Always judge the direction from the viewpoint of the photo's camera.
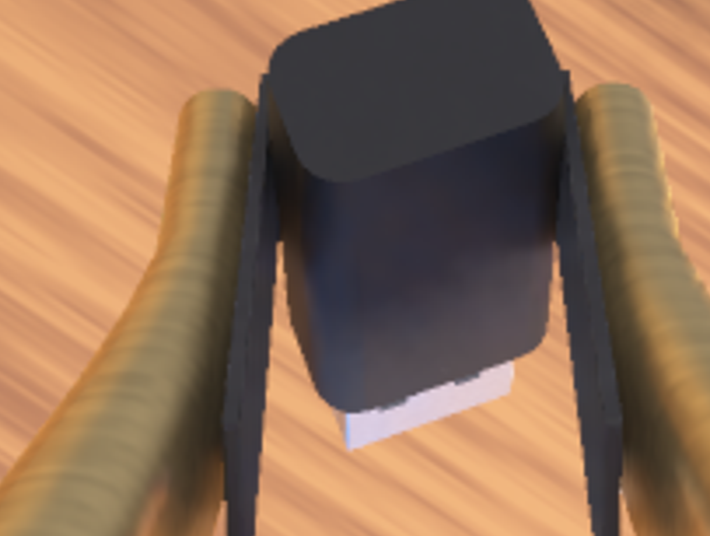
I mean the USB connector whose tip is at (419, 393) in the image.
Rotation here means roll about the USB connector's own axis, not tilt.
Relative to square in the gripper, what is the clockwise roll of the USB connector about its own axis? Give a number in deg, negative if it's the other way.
-20
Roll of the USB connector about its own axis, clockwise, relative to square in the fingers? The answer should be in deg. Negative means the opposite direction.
-20
